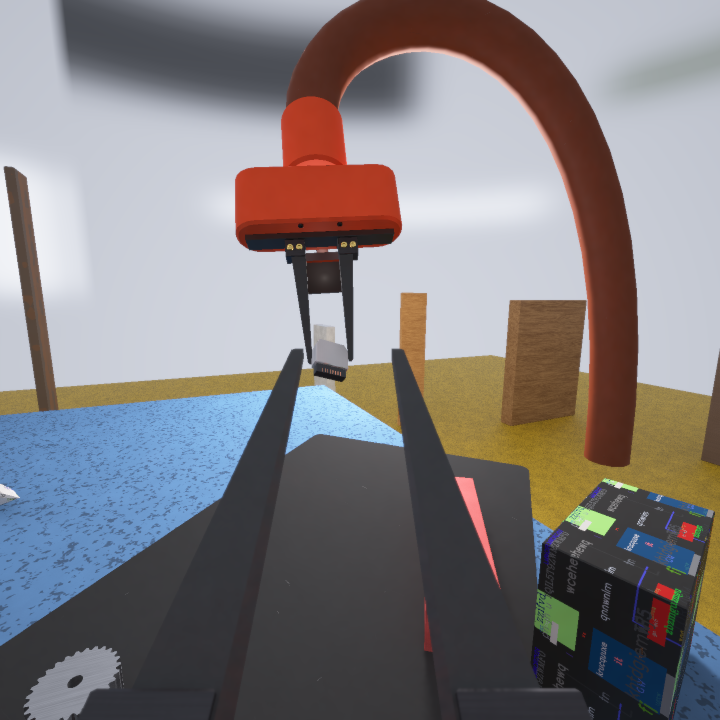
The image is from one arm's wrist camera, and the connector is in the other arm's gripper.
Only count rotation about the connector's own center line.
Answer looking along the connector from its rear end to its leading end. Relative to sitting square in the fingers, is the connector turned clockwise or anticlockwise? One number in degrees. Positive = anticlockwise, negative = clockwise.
24
